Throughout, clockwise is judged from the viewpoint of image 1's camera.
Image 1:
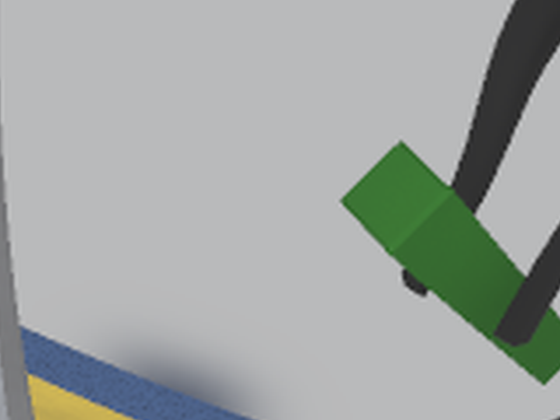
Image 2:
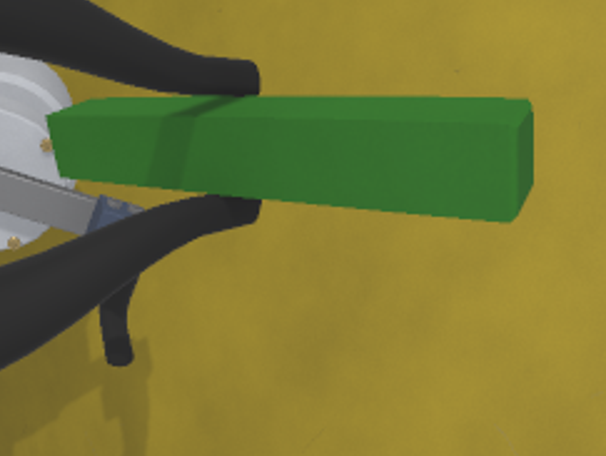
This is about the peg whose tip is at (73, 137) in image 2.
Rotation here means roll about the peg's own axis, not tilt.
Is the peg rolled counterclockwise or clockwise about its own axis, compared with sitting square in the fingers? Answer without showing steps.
Clockwise
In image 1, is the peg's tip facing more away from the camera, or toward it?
Toward
